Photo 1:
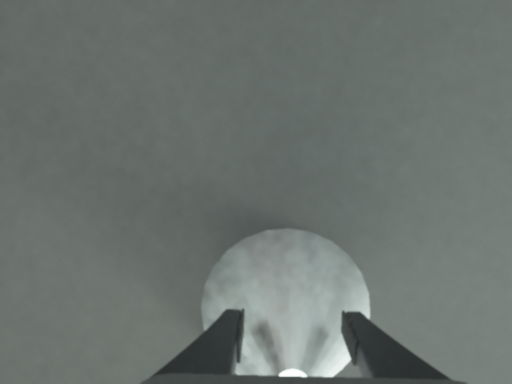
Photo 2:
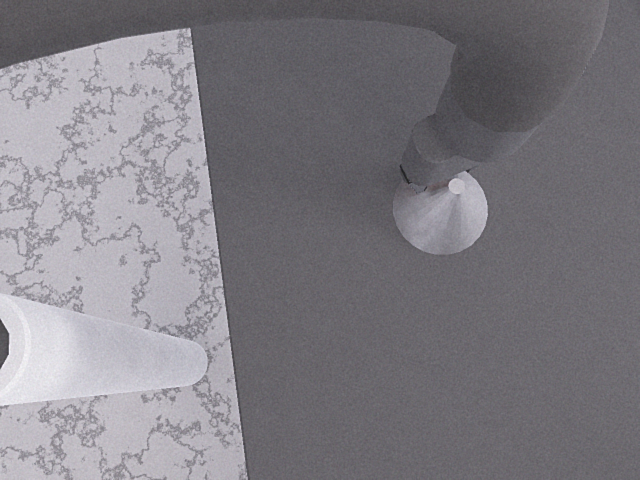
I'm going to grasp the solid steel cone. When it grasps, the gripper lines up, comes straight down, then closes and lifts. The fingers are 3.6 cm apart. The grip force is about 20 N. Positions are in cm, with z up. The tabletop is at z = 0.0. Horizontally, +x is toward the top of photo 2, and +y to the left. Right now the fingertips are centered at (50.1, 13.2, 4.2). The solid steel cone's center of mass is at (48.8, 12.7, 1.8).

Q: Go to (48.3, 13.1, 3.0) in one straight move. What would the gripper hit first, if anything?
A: The solid steel cone
